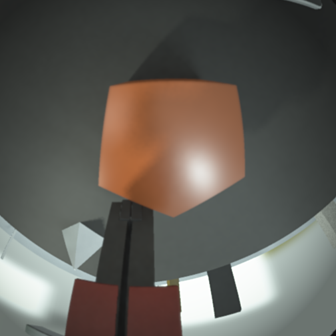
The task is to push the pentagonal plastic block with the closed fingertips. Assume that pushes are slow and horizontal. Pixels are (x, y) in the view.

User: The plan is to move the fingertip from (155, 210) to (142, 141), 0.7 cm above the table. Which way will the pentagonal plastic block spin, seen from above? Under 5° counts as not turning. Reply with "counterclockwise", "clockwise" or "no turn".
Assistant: clockwise
